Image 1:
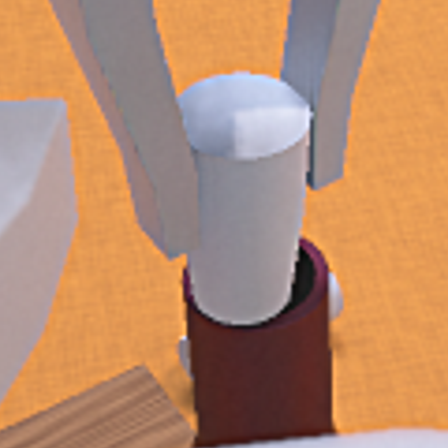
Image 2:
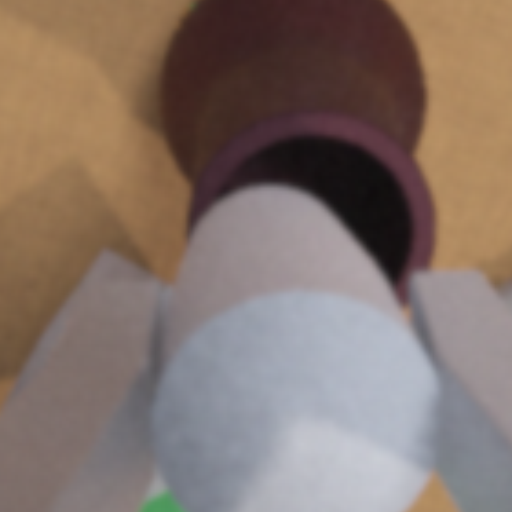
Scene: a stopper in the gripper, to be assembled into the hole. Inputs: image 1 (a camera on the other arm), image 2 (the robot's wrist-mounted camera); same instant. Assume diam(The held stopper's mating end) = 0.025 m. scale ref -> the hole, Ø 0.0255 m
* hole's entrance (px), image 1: (256, 275)
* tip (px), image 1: (241, 289)
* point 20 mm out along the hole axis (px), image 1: (251, 205)
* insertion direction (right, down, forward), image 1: [0.01, 0.78, 0.63]
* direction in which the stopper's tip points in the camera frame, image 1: [-0.03, 0.79, 0.61]
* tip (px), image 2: (267, 265)
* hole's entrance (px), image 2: (312, 234)
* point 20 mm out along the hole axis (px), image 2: (319, 289)
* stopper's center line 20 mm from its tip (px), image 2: (278, 325)
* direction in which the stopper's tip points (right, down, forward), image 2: [-0.07, -0.34, 0.94]
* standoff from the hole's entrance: 1.8 mm
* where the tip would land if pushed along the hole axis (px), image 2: (267, 261)
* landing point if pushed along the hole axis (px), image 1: (242, 295)
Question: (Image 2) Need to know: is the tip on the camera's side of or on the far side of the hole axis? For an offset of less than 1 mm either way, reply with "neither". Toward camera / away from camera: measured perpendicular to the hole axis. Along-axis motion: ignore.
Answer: far side
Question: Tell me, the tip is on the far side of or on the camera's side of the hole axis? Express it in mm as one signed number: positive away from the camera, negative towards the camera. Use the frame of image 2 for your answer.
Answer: 2.9
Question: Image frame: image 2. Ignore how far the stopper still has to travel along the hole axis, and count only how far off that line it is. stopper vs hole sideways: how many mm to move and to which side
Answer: 5.8 mm, right
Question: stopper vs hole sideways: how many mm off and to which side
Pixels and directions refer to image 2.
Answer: 5.8 mm, left
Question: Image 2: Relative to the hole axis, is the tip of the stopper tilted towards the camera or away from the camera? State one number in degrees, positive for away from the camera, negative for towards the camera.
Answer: 0
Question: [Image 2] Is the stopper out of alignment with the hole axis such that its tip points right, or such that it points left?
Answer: left
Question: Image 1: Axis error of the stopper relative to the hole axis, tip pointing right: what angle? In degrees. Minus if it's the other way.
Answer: -3
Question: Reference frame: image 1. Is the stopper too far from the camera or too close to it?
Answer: Too close to the camera, by 5.6 mm.
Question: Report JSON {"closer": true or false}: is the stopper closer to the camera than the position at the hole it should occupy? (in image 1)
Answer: {"closer": true}
